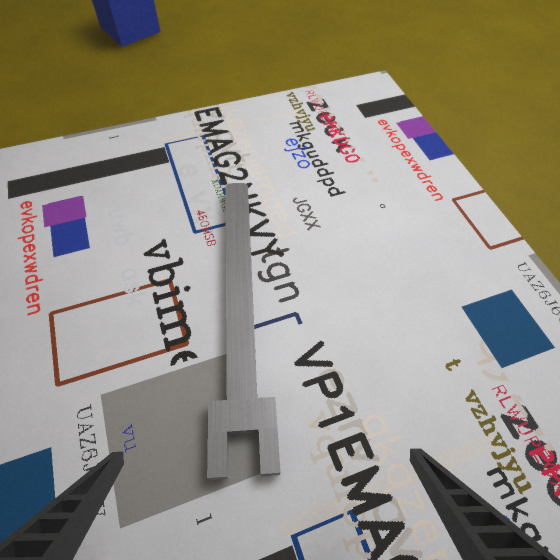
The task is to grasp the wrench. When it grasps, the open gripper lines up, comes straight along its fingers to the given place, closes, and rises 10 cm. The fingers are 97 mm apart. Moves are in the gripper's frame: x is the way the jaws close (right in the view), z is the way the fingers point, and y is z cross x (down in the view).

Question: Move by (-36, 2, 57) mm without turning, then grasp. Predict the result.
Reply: It's held firmly, and lifts cleanly.
